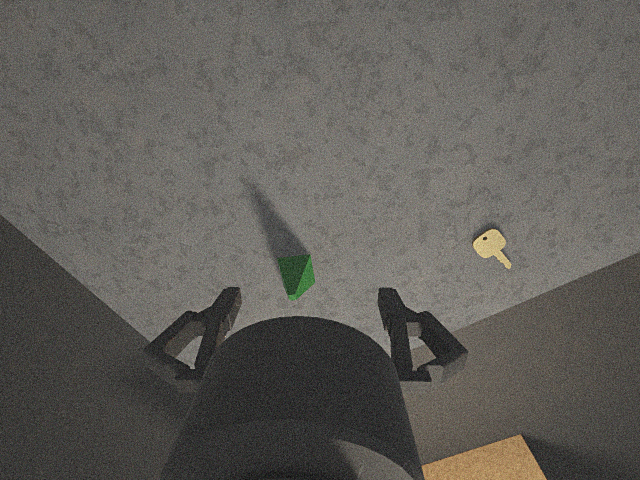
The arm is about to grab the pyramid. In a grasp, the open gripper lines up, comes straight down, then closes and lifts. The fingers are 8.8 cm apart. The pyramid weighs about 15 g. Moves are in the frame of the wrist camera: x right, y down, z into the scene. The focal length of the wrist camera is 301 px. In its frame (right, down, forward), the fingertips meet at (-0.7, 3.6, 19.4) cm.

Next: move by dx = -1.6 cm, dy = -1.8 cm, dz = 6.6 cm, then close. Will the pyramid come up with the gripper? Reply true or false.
false

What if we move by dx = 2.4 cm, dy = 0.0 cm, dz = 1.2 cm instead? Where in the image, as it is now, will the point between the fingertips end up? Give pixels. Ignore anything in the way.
(345, 292)
